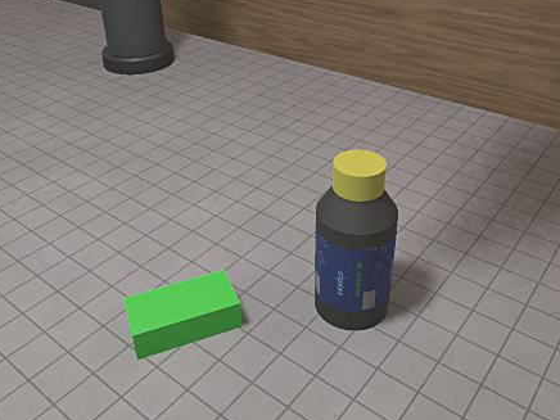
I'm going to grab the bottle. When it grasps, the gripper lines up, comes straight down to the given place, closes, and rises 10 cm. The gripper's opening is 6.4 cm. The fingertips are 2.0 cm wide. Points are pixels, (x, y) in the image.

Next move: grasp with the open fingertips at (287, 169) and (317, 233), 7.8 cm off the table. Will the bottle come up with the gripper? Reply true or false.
false
